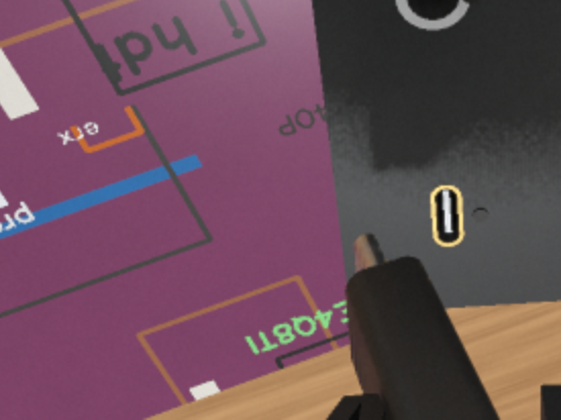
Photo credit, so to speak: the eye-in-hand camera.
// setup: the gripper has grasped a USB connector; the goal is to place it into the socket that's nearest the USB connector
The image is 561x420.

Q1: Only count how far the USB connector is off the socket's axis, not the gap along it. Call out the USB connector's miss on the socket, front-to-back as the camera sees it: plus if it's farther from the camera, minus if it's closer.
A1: -6 mm

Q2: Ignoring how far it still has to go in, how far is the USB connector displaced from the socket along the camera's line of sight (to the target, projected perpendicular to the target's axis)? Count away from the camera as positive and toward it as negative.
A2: -6 mm

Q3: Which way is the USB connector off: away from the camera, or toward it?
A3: toward

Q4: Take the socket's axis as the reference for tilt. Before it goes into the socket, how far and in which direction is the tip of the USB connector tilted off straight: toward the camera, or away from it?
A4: 3° away from the camera

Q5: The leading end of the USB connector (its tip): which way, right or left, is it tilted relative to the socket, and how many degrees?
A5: Left, 20°

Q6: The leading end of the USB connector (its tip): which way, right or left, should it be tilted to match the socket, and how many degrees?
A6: Right, 20°

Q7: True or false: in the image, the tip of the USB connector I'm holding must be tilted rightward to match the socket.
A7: True

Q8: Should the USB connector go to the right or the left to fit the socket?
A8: It should go to the right.

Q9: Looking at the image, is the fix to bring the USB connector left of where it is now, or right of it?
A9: The fix is to bring it right.

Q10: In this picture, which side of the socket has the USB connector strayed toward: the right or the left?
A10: It has strayed toward the left.
